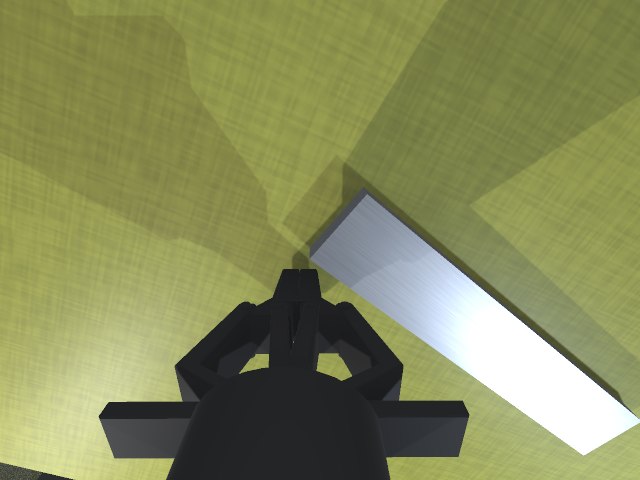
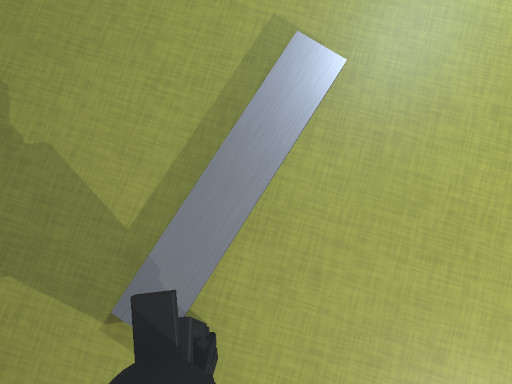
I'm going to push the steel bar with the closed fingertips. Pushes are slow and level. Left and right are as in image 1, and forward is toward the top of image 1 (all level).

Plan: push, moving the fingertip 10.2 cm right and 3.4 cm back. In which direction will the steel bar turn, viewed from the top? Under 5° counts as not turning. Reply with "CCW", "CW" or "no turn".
CW

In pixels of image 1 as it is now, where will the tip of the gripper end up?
[470, 336]

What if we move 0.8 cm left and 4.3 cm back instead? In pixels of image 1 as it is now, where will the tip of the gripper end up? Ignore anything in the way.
[289, 348]

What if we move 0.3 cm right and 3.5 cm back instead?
[306, 337]
